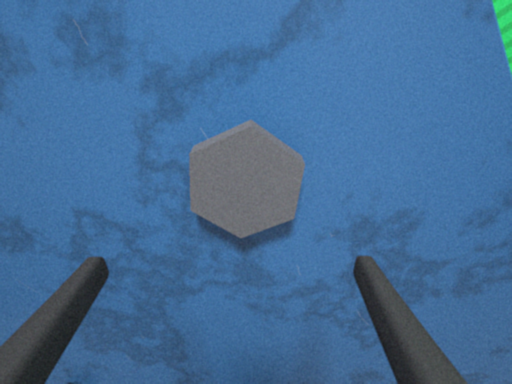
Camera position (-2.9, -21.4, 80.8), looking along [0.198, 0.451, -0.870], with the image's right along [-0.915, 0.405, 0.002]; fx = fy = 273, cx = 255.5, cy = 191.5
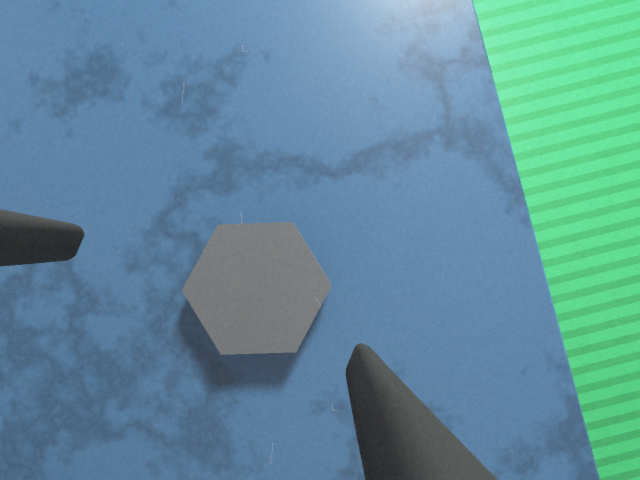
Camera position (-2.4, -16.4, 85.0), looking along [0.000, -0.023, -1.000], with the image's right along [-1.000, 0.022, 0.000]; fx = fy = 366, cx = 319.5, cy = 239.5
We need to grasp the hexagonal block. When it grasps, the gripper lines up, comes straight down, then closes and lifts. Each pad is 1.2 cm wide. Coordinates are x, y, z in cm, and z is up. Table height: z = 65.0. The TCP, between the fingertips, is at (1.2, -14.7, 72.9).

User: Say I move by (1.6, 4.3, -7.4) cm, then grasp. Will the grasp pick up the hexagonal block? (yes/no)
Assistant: no

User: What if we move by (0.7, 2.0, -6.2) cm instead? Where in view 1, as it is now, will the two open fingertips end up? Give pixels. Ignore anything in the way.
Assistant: (165, 219) and (320, 218)

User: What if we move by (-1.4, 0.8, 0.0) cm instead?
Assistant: (148, 269) and (393, 268)
